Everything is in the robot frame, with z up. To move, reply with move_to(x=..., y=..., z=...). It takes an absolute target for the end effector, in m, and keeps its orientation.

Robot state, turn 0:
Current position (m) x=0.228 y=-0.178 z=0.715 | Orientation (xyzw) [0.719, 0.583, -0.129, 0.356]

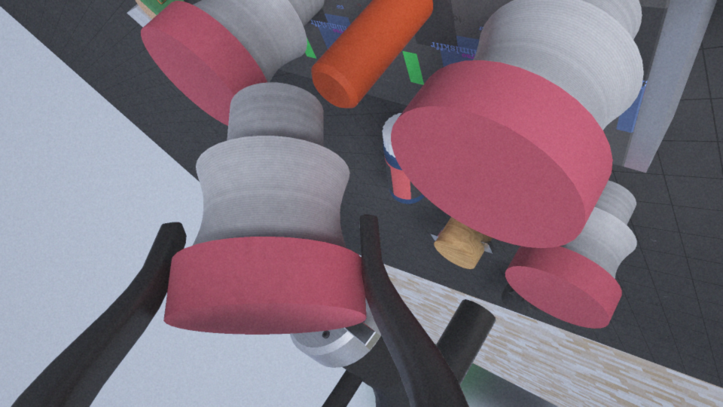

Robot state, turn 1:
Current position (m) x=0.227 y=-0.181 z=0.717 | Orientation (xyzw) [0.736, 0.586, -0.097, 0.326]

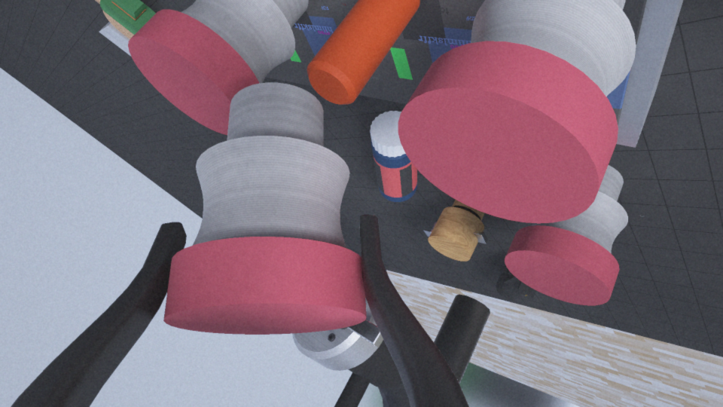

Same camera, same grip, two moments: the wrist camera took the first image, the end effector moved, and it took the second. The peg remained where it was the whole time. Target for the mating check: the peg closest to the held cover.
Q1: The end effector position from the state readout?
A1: x=0.227 y=-0.181 z=0.717
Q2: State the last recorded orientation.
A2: [0.736, 0.586, -0.097, 0.326]
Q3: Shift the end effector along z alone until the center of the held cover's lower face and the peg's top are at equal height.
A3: move_to(x=0.227, y=-0.181, z=0.699)
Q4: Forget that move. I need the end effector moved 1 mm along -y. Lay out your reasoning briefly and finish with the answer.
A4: Now at x=0.227 y=-0.181 z=0.717
Move by x=0.000 y=-0.001 z=0.000
x: 0.227 + 0.000 = 0.227
y: -0.181 - 0.001 = -0.182
z: 0.717 + 0.000 = 0.717
Answer: move_to(x=0.227, y=-0.182, z=0.717)
